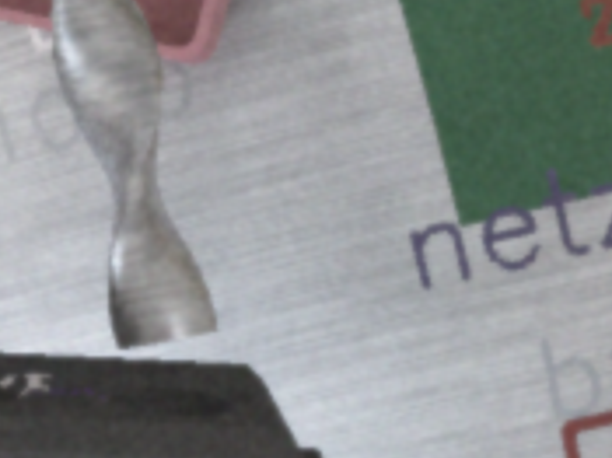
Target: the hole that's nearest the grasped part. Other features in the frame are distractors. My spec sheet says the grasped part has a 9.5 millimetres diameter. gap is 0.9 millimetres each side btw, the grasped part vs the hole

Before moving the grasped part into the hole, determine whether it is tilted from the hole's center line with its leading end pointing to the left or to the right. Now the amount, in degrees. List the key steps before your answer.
Leading end at x=167, y=340
30 mm back along its center line: x=97, y=18
If it were straight, that would be at x=187, y=4
The difference has a component of 91.1 px to the left
At about 11.38 px/mm, that's 91.1 / 11.38 = 8.0 mm
Its tail end leans asin(8.0 / 30) = 15° that way, so its leading end points to the right
Answer: right, 15°

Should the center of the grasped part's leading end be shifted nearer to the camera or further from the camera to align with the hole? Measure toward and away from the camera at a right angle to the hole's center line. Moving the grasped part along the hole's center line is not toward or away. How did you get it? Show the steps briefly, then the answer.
Leading end at x=167, y=340, hole at x=172, y=393
Gap along the axis ≈ 3.4 mm
Pushed straight in, it lands at x=165, y=376
Its miss has a component of 16.0 px further from the camera
Scale that way ≈ 2.97 px/mm
Offset = 16.0 / 2.97 = 5.4 mm
Answer: nearer

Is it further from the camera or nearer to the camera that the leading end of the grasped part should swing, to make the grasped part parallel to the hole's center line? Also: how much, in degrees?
further, 10°

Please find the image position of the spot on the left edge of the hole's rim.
x=107, y=388

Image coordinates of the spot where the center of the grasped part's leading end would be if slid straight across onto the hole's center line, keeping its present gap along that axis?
x=174, y=355

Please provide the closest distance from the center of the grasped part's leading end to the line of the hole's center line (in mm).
5.4 mm
